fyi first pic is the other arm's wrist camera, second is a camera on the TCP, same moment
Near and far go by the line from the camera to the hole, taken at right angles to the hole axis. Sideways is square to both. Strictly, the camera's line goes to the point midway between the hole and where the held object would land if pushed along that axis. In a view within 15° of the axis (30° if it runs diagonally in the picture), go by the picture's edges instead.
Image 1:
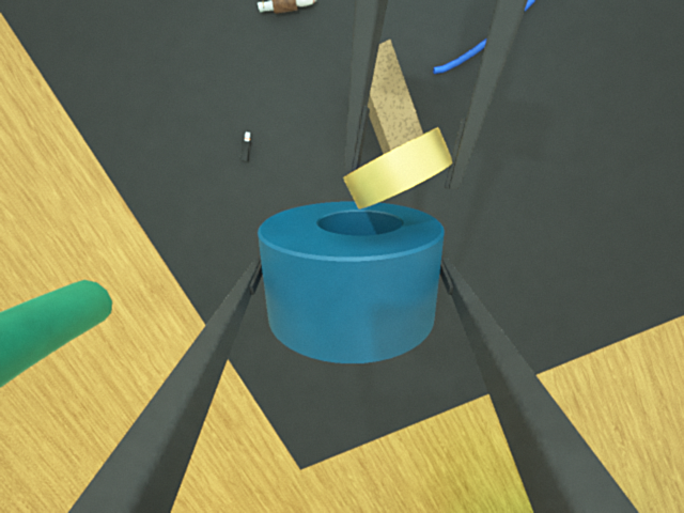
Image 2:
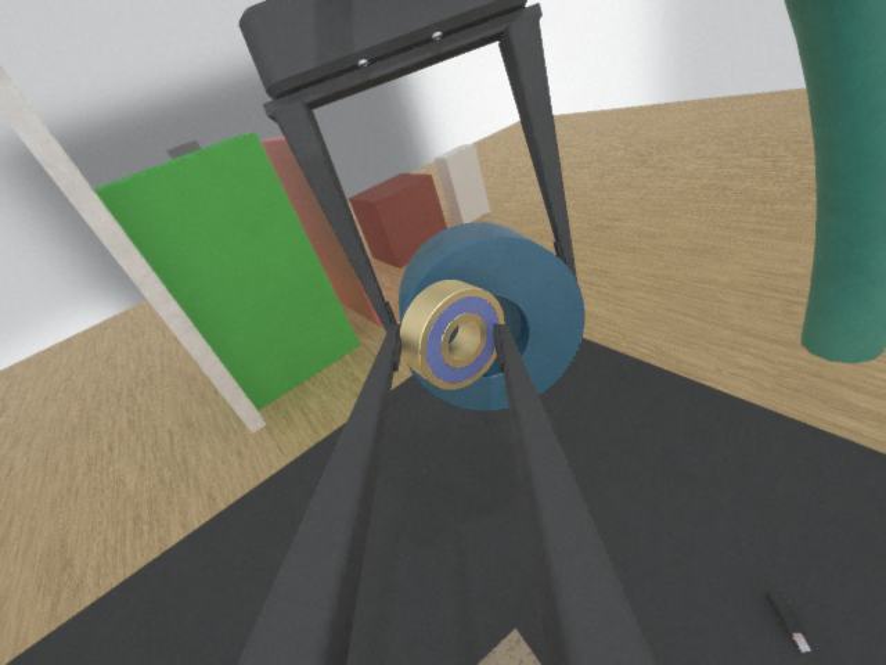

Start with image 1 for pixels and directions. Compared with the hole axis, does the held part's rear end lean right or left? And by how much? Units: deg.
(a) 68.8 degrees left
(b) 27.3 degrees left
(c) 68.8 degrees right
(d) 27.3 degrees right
b

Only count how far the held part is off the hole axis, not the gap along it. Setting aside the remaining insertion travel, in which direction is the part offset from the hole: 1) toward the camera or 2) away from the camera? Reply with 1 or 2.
1

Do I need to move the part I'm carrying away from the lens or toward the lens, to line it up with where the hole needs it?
I need to move it away from the lens.

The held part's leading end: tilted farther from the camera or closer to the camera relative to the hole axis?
Closer

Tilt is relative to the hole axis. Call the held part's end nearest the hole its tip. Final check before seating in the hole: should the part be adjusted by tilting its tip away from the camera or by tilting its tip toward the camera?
It should be adjusted by tilting its tip 7.7° away from the camera.
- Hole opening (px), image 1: [359, 221]
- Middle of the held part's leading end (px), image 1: [403, 185]
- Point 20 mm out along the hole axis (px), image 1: [359, 181]
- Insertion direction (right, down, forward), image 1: [0.02, 0.92, 0.38]
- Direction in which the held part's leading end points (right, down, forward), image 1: [0.46, 0.87, 0.18]
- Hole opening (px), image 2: [486, 338]
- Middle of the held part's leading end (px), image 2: [443, 329]
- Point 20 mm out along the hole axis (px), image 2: [496, 356]
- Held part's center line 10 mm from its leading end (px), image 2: [458, 337]
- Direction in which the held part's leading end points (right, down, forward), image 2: [-0.57, -0.31, 0.76]
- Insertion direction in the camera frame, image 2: [-0.11, -0.37, 0.92]
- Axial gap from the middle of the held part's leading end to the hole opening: 22 mm
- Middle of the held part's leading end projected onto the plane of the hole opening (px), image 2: [438, 311]
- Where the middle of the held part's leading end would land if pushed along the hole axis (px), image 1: [400, 235]

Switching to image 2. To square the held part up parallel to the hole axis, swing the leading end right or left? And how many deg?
Right, 25.5 degrees
